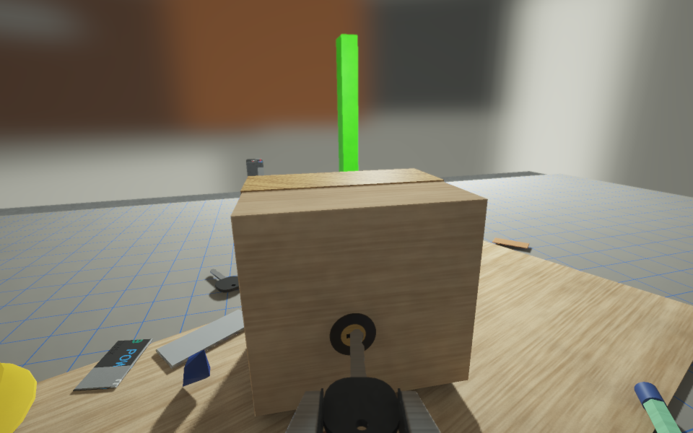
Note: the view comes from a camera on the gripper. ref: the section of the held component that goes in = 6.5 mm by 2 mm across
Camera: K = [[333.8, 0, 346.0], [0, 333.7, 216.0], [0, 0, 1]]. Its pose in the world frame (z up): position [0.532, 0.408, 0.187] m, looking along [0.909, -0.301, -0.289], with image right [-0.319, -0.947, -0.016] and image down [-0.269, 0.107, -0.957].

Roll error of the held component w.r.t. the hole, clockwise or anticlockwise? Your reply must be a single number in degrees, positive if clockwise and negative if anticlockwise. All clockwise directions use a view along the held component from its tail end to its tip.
1

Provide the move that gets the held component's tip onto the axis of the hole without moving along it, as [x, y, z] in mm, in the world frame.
[0.0, 0.0, -8.3]

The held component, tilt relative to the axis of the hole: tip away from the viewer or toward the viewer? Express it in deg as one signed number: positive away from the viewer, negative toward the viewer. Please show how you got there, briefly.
If it were straight, the held component would be seen about 38° from end-on
It's seen about 35° from end-on
Its tail end leans 38 - 35 = 3° toward the viewer, so its tip points away from the viewer
Final answer: 3

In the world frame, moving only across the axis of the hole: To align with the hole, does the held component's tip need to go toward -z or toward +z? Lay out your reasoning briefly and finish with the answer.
Move to the right ≈ -2.2 mm, along [-0.13, -0.95, 0.27]
Move away from the viewer ≈ 7.9 mm, along [-0.04, -0.27, -0.96]
z: -2.2 × 0.27 + 7.9 × -0.96 = -8.2 mm
Final answer: -z

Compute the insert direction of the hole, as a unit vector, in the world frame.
[0.99, -0.13, 0.00]

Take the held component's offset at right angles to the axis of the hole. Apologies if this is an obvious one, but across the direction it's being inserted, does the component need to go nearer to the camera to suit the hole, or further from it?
further

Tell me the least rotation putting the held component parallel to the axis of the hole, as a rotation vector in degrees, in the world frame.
[0, 0, 11]

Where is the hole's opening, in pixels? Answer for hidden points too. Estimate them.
(353, 335)

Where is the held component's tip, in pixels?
(356, 331)

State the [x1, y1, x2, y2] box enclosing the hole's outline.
[346, 332, 360, 338]

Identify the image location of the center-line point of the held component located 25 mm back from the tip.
(358, 370)

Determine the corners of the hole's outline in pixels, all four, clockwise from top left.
(346, 334), (360, 332), (360, 336), (346, 338)

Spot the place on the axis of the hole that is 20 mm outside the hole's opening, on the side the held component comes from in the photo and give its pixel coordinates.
(362, 363)

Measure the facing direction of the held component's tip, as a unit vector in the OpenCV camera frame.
[0.00, -0.28, 0.96]

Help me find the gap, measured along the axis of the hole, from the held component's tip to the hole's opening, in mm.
8.2

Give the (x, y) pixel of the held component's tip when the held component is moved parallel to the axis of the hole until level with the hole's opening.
(353, 320)

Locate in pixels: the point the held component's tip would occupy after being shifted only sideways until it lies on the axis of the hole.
(357, 346)
